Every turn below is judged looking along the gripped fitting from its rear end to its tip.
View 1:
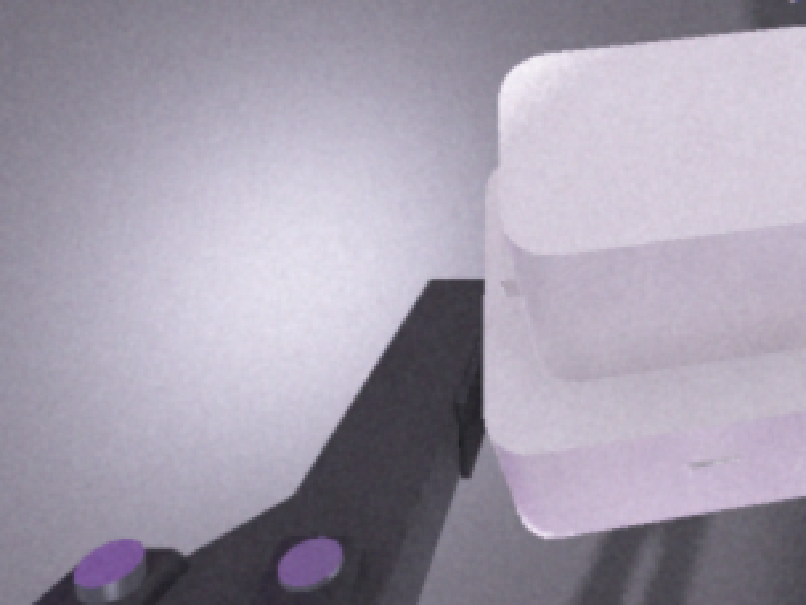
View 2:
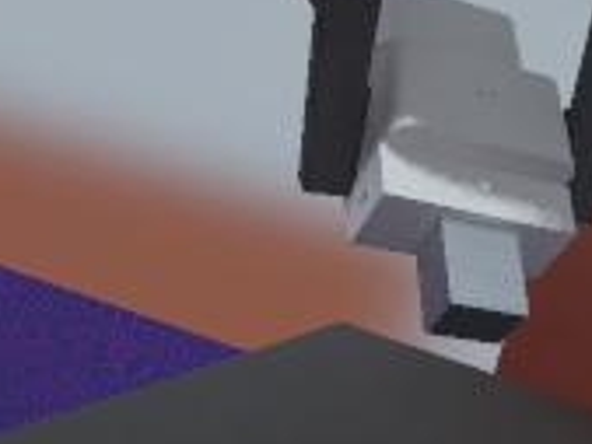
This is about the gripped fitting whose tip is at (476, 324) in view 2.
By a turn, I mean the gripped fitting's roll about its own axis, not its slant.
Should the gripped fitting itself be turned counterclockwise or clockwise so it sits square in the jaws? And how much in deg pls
Clockwise, 9 degrees
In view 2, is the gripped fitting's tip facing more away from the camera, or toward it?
Toward
